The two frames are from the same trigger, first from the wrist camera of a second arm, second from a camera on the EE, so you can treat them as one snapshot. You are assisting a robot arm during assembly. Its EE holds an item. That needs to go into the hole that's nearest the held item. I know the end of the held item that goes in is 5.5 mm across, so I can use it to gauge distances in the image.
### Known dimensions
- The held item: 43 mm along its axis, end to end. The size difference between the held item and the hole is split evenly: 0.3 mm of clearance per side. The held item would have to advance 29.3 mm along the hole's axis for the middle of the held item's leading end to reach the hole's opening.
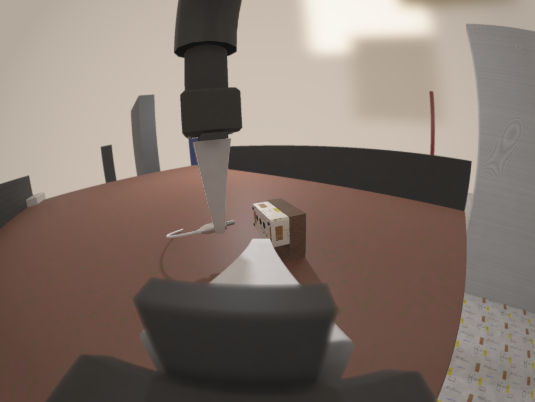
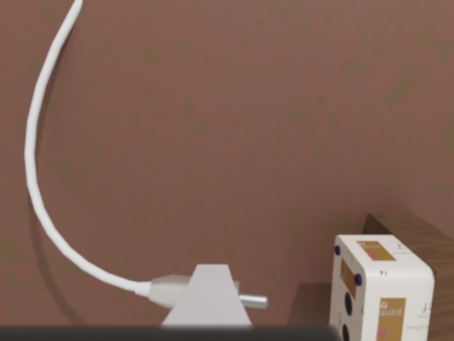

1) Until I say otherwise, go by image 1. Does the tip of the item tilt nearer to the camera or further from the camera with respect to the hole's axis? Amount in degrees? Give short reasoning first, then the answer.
If it were straight, the item would be seen about 81° from end-on
It's seen about 86° from end-on
Its tail end leans 86 - 81 = 5° further from the camera, so its tip points nearer to the camera
Answer: nearer, 5°
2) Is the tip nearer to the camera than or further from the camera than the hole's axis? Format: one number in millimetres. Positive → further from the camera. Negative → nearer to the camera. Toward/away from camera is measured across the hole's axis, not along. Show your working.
Image 1: tip at (234, 221), hole at (257, 217)
Image 2: tip at (267, 302), hole at (348, 303)
Let g be the gap along the axis, d the offset away from image 1's camera, and s the offset downward in image 1
s ≈ 0.1 mm
In image 1 it looks 28.4 mm out along the axis: 0.97 g + 0.26 d = 28.4
In image 2 it looks -0.6 mm across the axis (down is positive): -0.98 d - 0.18 s = -0.6
Solving: g = 29.1 mm, d = 0.6 mm
Answer: 0.6
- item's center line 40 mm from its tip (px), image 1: (203, 230)
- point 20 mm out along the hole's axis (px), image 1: (241, 220)
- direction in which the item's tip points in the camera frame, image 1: [0.94, -0.25, 0.24]
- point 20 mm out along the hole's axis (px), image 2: (293, 303)
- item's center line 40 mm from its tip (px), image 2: (160, 290)
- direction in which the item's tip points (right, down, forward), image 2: [0.99, 0.07, -0.11]
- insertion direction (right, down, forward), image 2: [1.00, 0.00, 0.00]
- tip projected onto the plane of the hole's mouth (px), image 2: (348, 302)
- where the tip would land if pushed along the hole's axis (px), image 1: (257, 218)
